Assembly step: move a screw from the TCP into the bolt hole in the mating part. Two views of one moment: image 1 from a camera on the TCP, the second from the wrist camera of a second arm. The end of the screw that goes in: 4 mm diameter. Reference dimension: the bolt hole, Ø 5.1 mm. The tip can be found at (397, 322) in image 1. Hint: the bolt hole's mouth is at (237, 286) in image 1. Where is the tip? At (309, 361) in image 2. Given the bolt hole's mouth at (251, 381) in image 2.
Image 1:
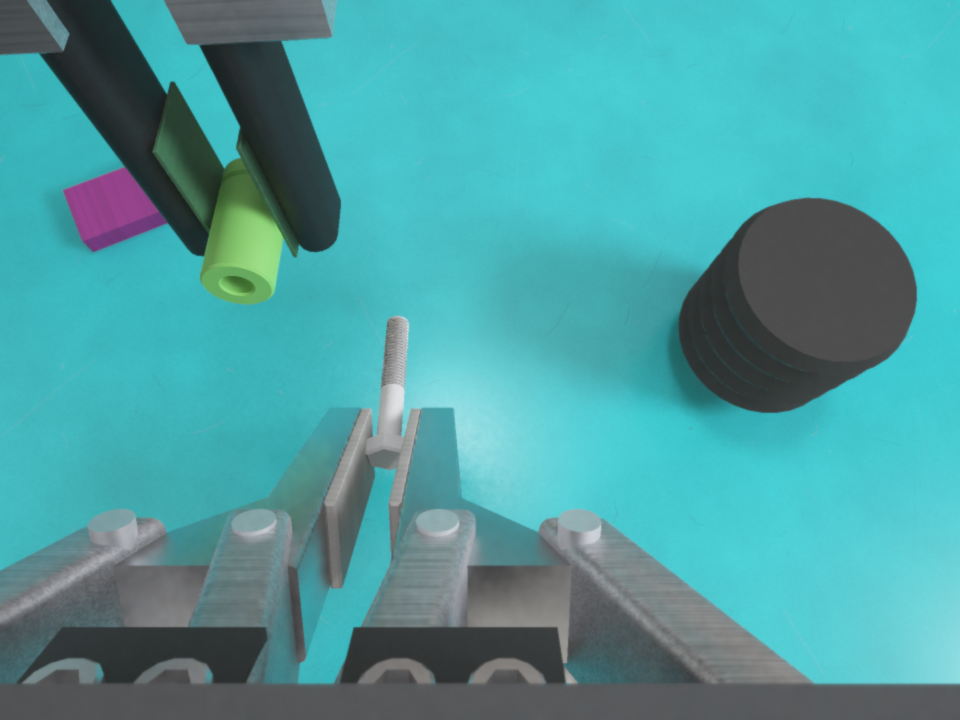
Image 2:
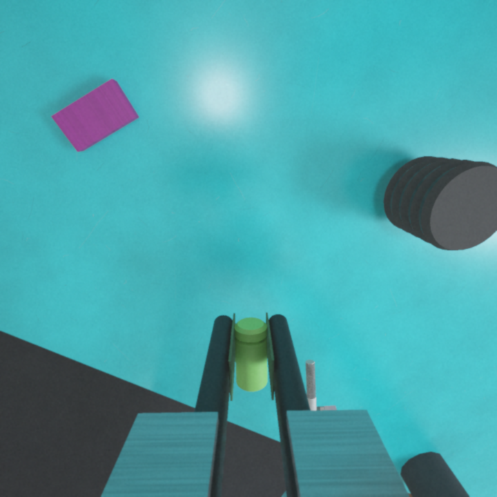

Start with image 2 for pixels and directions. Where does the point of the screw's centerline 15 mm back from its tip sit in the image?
(311, 396)
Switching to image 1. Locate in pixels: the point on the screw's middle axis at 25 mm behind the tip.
(388, 442)
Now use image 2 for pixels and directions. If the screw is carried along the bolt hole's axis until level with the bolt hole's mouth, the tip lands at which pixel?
(310, 360)
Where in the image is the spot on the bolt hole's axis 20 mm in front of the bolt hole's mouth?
(252, 425)
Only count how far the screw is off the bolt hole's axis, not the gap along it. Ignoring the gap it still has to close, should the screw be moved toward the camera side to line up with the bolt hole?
Yes
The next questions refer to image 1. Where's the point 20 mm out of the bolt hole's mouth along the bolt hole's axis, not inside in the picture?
(215, 396)
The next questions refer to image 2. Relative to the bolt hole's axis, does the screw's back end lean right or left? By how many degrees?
Right, 3°
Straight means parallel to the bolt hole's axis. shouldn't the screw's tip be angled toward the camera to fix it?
yes
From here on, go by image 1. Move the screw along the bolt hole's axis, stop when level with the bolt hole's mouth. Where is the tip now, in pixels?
(398, 320)
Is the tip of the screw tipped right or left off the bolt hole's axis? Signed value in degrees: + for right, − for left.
+2
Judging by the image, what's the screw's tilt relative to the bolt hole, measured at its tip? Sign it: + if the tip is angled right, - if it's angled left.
2°
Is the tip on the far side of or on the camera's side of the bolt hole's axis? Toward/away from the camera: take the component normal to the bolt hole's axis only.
Far side
